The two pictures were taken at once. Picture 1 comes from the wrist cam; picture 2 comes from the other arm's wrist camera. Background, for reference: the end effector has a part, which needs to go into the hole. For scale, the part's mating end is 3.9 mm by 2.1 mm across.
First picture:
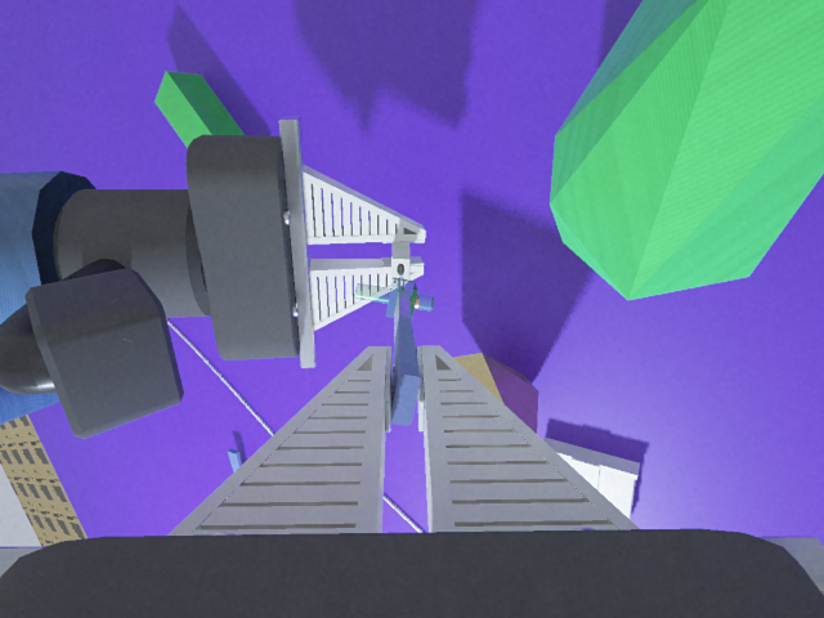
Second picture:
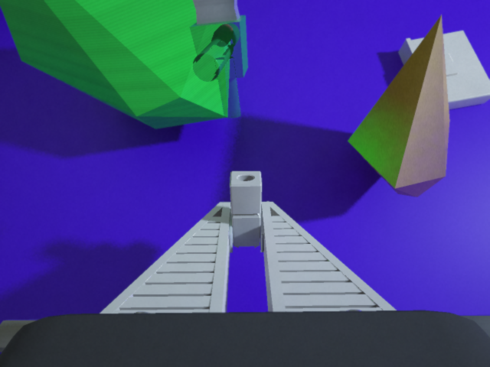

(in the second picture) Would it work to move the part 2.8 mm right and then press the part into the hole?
No. Swing the part's tail end 6° right, pivoting on its tip. Roll it 9° counterclockwise, as seen from its tail end. Then make that move, and slide it straight in.
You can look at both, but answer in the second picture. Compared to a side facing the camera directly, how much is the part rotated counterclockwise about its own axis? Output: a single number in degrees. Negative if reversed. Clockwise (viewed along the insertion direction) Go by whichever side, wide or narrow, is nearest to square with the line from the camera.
-14
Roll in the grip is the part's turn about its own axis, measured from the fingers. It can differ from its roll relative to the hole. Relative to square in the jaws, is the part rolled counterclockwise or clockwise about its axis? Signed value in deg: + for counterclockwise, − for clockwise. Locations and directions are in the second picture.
-10
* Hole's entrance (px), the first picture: [400, 269]
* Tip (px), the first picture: [400, 282]
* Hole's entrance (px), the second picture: [245, 177]
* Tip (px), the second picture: [232, 116]
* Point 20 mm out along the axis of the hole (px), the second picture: [244, 105]
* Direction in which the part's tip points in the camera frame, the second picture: [0.11, 0.78, 0.62]
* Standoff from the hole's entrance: 17.6 mm
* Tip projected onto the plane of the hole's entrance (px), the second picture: [235, 177]
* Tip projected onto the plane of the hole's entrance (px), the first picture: [400, 261]
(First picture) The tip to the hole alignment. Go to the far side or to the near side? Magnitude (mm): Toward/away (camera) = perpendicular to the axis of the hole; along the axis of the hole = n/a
2.8 mm to the far side
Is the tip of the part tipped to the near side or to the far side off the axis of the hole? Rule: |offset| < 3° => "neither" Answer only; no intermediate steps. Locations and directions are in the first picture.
Far side
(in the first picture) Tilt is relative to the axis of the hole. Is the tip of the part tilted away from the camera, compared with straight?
Yes
